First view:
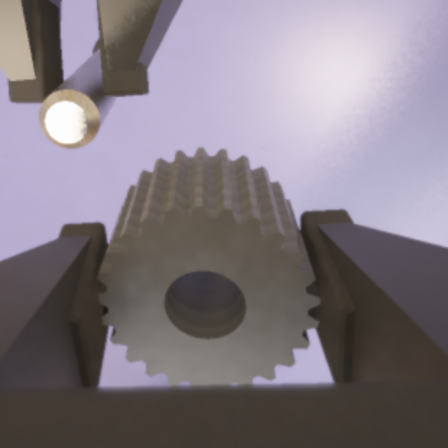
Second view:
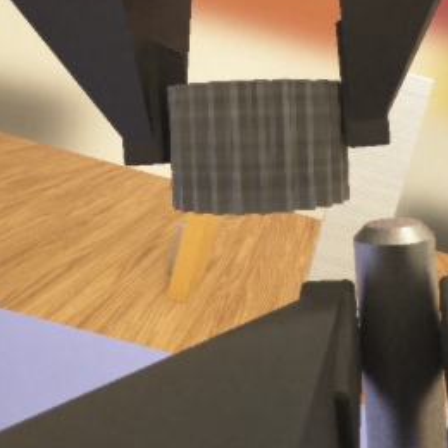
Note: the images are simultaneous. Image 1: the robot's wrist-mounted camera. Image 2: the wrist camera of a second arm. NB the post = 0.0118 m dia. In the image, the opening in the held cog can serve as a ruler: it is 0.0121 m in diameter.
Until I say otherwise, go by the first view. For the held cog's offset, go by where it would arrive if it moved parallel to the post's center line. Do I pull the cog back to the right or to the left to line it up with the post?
left

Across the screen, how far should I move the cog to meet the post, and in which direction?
30.2 mm to the left

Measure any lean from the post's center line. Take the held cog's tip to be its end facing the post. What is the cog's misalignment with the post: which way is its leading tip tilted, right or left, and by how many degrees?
Right, 2 degrees

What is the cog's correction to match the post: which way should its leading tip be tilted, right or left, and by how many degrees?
Left, 2 degrees

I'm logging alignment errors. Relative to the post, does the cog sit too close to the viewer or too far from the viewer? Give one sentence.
It sits too far from the viewer.
